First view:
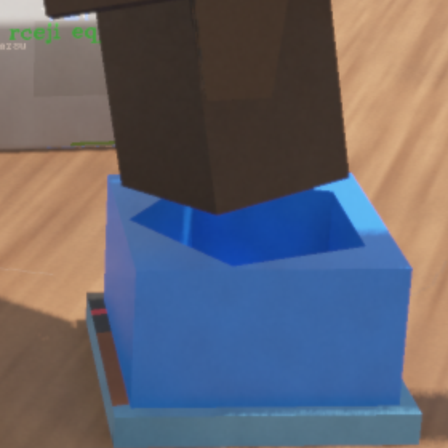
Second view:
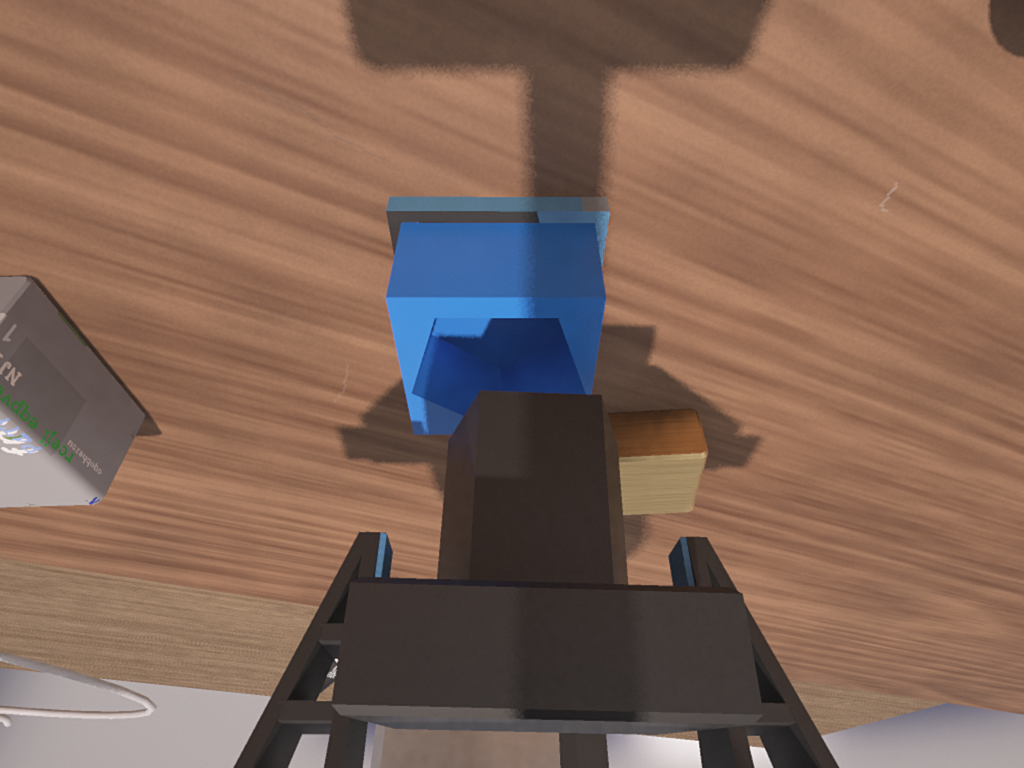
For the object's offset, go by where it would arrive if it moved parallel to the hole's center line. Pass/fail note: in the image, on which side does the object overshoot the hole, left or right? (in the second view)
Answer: Right
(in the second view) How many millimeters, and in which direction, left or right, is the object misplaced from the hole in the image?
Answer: 7.2 mm, right
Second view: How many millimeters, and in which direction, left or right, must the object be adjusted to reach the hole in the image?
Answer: 7.2 mm, left
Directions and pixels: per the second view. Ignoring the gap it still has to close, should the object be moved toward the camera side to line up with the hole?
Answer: Yes
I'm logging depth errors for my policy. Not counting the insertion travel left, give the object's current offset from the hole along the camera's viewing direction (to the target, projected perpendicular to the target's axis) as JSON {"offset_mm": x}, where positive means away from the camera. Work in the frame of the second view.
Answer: {"offset_mm": 3.6}
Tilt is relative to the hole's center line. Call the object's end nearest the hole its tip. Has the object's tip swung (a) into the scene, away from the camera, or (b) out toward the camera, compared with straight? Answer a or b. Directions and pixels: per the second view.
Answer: b
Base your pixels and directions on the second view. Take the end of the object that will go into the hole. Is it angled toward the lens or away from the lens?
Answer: Toward the lens
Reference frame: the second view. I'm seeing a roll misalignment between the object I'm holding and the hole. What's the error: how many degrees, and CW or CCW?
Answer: 2° CW
